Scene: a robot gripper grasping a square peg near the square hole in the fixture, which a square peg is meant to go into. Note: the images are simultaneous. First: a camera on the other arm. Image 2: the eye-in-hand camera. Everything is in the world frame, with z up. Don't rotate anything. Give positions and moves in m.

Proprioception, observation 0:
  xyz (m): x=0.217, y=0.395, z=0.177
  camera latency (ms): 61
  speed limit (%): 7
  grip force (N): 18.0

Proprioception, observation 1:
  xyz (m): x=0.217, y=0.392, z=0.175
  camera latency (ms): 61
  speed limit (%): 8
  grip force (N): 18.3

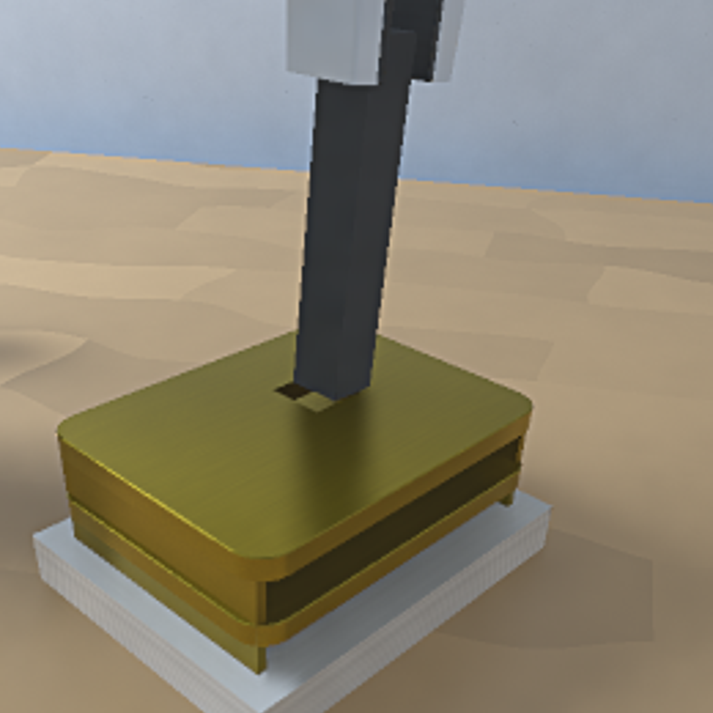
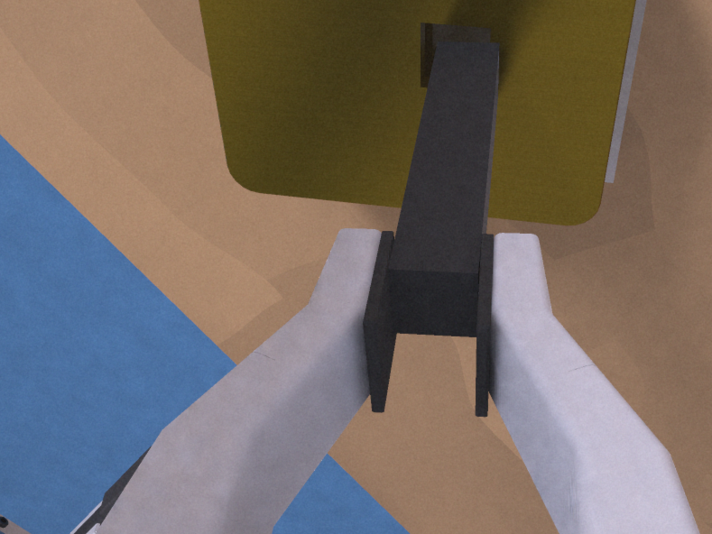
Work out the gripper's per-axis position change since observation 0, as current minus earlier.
x=0.000, y=-0.003, z=-0.002
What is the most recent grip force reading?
18.3 N
